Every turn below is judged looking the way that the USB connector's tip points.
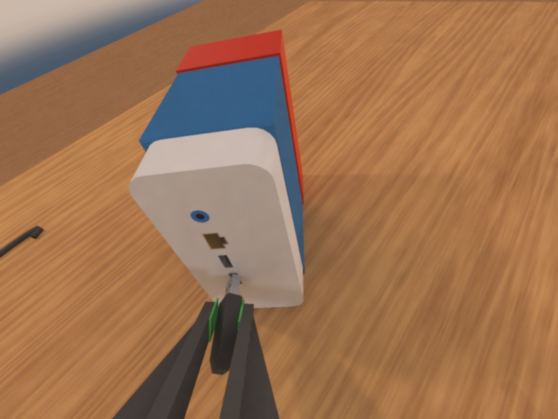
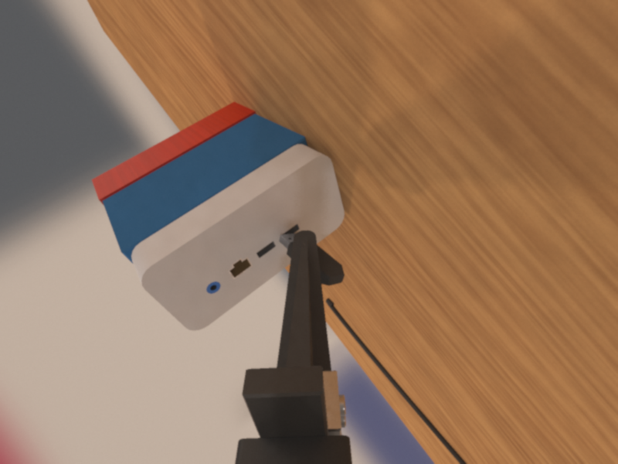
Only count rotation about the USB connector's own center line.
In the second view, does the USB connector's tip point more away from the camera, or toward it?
Away
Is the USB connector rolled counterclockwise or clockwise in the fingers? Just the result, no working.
Clockwise
